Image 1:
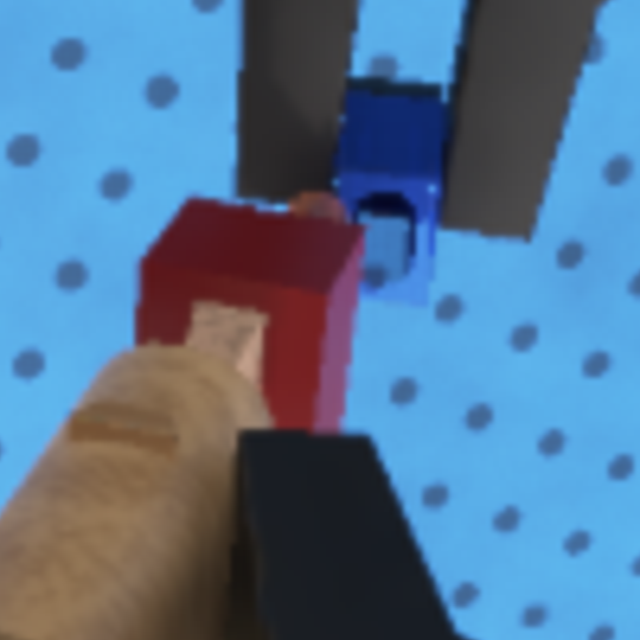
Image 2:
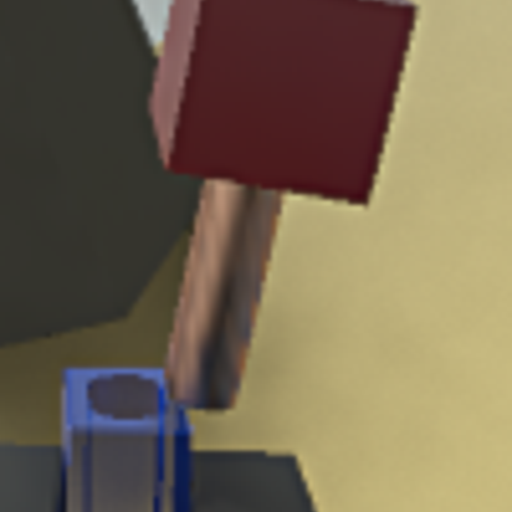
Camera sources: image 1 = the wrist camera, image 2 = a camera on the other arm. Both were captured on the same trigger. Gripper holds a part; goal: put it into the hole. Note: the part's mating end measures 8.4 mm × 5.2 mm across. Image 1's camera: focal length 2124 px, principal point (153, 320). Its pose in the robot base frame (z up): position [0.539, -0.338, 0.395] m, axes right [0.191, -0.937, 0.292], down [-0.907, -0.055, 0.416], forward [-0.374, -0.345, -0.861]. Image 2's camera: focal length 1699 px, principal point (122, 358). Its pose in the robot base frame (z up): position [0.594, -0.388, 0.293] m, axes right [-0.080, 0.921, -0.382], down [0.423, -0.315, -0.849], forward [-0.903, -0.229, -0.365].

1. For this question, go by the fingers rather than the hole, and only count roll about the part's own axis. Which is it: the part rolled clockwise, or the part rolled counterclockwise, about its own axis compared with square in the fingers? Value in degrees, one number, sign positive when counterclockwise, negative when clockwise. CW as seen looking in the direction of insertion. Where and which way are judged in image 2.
-1
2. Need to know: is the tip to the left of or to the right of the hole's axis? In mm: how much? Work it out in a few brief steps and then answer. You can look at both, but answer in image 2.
Tip at (199, 389), hole at (125, 396)
Gap along the axis ≈ 0.5 mm
Pushed straight in, it lands at (199, 396)
Its miss has a component of 73.2 px right
Scale that way ≈ 13.57 px/mm
Offset = 73.2 / 13.57 = 5.4 mm
=> right, 5.4 mm
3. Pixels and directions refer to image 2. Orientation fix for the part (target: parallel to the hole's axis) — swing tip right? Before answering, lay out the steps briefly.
Tip at (199, 389)
20 mm back along its center line: (257, 127)
If it were straight, that would be at (212, 123)
The difference has a component of 45.3 px right
At about 14.4 px/mm, that's 45.3 / 14.4 = 3.1 mm
Its rear end leans asin(3.1 / 20) = 9° that way, so its tip points left
=> yes
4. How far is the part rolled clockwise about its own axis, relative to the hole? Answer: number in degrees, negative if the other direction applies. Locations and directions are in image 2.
1
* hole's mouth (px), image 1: (382, 239)
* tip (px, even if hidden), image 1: (317, 236)
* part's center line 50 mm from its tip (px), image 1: (147, 525)
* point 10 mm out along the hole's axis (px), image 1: (378, 288)
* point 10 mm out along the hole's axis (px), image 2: (130, 267)
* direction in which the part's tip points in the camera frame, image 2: [-0.19, 0.92, 0.35]
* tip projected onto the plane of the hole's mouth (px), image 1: (317, 233)
